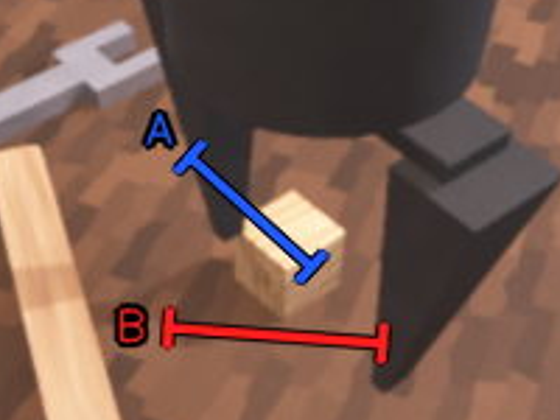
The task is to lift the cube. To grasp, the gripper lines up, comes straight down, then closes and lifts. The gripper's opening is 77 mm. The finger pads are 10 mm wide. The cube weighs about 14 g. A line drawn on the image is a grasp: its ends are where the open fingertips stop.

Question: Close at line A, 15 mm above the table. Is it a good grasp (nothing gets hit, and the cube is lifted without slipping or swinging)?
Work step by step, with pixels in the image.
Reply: Open fingertips: [190, 157] and [311, 267]
Way in: a finger hits the cube at [329, 242].
Answer: No
